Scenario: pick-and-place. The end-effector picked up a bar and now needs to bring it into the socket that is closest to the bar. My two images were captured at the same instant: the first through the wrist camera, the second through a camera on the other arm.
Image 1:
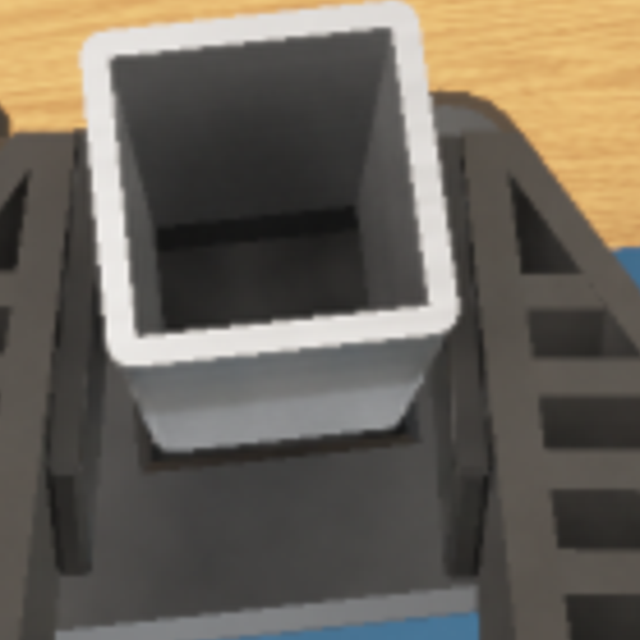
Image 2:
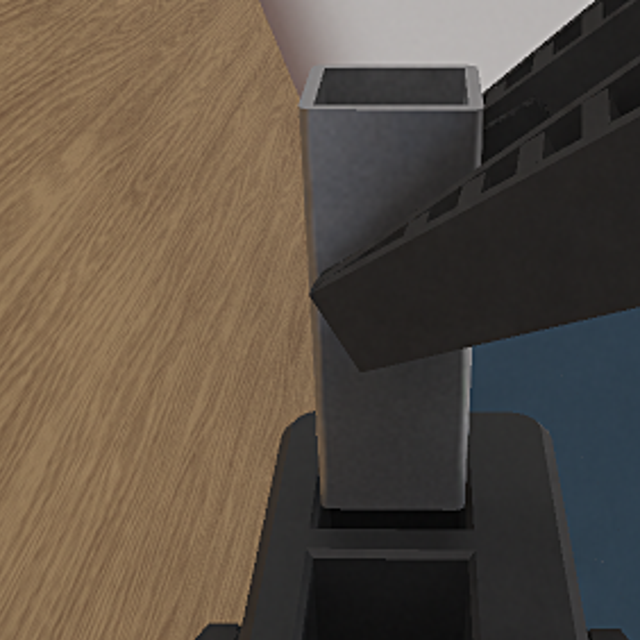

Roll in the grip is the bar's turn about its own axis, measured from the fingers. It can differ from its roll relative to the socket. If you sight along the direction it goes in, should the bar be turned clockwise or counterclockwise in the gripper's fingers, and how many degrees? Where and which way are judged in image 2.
Clockwise, 7 degrees
